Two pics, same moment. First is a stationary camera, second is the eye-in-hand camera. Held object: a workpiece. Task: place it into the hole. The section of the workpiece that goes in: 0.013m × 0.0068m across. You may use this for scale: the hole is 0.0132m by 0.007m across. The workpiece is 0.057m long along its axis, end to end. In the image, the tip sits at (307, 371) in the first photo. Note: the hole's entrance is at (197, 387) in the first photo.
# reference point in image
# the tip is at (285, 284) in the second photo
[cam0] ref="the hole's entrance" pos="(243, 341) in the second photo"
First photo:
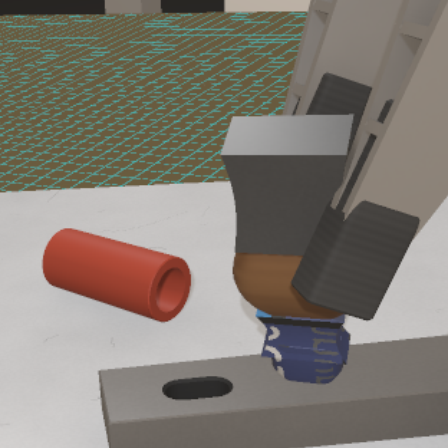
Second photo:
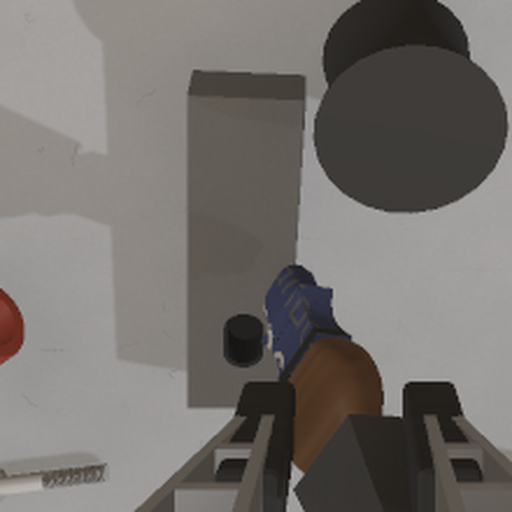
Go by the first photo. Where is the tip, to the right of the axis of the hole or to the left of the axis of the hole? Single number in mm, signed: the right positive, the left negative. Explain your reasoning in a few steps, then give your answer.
Tip at (307, 371), hole at (197, 387)
Gap along the axis ≈ 6.0 mm
Pushed straight in, it lands at (307, 398)
Its miss has a component of 110.2 px to the right
Scale that way ≈ 5.19 px/mm
Offset = 110.2 / 5.19 = 21.2 mm
Answer: 21.2

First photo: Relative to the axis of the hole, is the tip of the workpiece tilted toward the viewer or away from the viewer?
away

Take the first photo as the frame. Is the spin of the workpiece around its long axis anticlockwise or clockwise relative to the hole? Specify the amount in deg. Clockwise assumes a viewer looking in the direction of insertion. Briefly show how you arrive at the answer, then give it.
Across its tip, its midline runs from (280, 369) to (336, 374)
Matched to the hole, that would run from (280, 377) to (335, 366)
So it's rolled about 24° clockwise
Answer: 24° clockwise

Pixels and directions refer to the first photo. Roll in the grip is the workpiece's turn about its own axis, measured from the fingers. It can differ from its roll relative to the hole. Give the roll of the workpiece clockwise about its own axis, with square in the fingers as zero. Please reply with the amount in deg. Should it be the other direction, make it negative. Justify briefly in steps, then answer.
Across its tip, its midline runs from (280, 369) to (336, 374)
Square in the fingers, that would run from (281, 379) to (333, 363)
So it's rolled about 30° clockwise
Answer: 30

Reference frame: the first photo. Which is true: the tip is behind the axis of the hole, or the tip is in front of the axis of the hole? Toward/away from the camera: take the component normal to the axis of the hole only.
in front

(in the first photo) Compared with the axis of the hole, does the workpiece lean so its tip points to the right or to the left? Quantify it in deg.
4° right

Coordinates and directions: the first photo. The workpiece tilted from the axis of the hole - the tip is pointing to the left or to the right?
right
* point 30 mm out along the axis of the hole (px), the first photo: (190, 254)
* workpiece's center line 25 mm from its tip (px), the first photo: (299, 279)
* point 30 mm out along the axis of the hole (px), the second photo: (233, 465)
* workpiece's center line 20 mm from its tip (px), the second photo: (317, 371)
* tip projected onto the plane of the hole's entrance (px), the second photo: (286, 263)

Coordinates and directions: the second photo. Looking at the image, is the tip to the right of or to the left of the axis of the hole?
right

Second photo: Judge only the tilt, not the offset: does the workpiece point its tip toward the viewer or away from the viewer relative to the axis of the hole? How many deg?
8° toward

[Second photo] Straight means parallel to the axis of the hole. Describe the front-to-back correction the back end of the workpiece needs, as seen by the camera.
Leaning toward the camera
